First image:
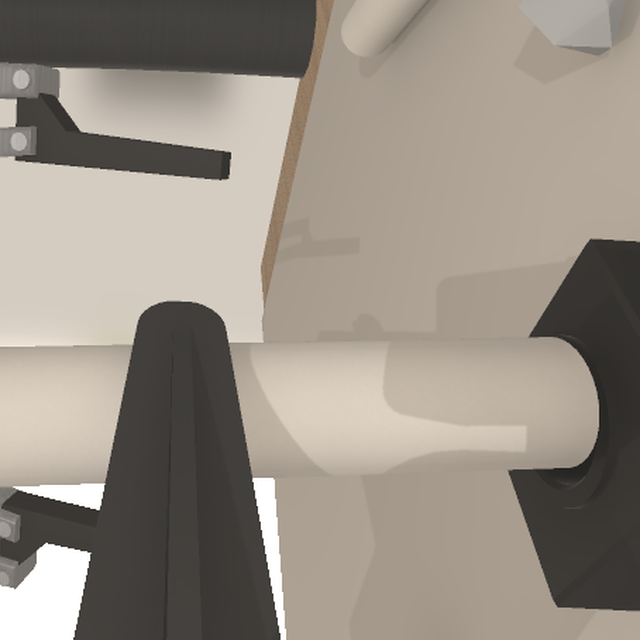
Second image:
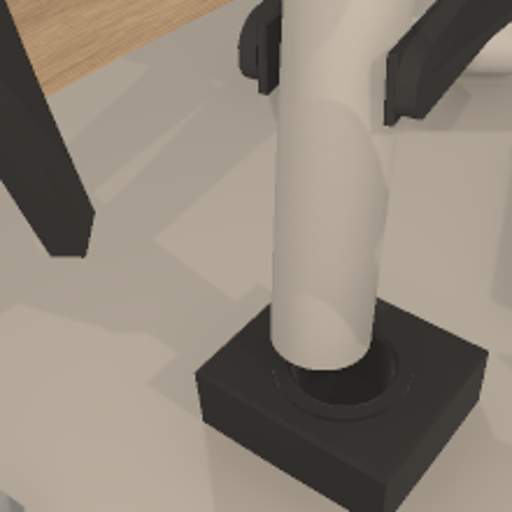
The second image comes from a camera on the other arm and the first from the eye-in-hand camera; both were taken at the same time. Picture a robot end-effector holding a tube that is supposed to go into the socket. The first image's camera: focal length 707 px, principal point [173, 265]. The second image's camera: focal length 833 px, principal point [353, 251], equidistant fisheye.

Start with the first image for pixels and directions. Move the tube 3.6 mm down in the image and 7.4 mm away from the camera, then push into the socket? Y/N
No. Tilt the tube's rear end 5° up in the image and 3° away from the camera, pivoting on its leading end. Then make that move, and guide it straight in.
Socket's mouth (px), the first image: [555, 419]
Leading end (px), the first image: [555, 401]
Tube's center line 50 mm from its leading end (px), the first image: [305, 407]
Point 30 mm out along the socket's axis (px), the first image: [410, 411]
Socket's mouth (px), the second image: [343, 363]
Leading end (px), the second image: [320, 334]
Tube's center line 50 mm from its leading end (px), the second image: [334, 162]
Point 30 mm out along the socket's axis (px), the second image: [345, 274]
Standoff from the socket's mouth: 4.0 mm
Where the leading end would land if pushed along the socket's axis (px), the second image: [320, 345]
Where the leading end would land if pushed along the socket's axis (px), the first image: [575, 402]
